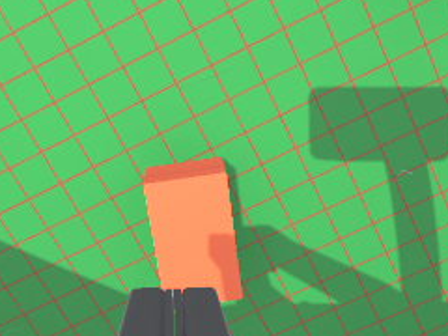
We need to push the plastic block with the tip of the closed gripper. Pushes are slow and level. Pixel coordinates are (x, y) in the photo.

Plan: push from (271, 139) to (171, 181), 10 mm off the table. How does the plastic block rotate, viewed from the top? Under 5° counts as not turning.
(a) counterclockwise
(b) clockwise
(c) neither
a
